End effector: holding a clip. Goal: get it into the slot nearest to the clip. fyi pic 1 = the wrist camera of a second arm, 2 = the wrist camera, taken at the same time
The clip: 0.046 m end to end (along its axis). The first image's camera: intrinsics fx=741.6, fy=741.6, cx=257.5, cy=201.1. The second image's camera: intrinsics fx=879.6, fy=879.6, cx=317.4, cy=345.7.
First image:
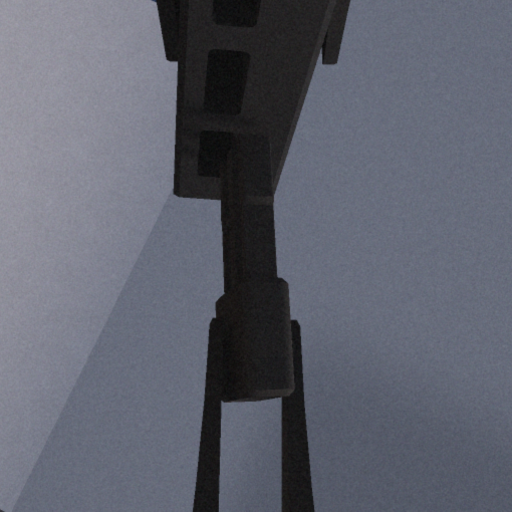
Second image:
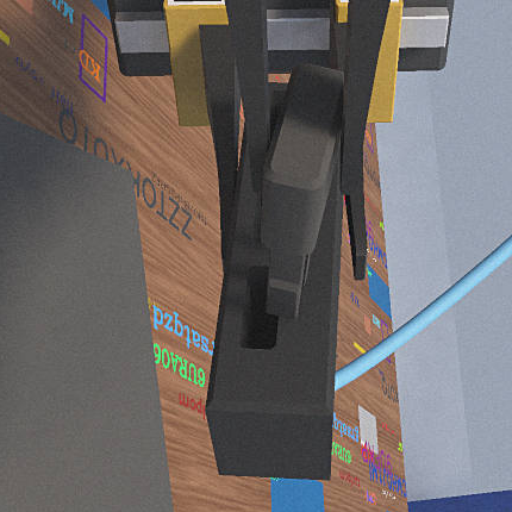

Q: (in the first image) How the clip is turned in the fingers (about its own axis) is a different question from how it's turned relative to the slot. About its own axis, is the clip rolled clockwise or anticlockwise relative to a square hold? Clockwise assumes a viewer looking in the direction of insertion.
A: Clockwise

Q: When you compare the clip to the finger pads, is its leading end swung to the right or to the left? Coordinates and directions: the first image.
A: Left

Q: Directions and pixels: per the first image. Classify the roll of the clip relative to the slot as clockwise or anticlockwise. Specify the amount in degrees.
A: 9° clockwise

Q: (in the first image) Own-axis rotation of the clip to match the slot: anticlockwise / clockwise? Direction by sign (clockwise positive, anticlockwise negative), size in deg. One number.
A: -9

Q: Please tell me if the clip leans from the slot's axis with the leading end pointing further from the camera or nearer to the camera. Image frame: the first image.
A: Nearer

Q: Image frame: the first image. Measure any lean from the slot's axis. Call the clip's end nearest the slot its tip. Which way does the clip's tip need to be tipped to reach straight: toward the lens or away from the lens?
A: Away from the lens, by 8°.

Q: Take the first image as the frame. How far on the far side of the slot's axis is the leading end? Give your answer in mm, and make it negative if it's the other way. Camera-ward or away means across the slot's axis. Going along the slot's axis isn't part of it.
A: -5

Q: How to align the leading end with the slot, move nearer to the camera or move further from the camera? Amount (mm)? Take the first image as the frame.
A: 5 mm further
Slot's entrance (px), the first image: (215, 155)
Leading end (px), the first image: (243, 150)
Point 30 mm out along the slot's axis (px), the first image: (207, 300)
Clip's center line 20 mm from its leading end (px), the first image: (248, 251)
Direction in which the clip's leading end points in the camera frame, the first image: [-0.05, -0.96, 0.29]
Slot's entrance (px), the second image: (261, 306)
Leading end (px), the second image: (290, 279)
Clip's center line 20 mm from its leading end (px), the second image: (296, 221)
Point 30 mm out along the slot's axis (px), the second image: (252, 196)
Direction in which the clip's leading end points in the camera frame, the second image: [-0.08, 0.42, 0.90]
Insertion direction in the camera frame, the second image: [0.00, 0.55, 0.84]
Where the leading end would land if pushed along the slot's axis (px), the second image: (290, 283)
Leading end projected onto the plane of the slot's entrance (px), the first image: (243, 143)

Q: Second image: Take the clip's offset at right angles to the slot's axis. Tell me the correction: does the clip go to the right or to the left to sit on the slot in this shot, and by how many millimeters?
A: To the left, 6 millimeters
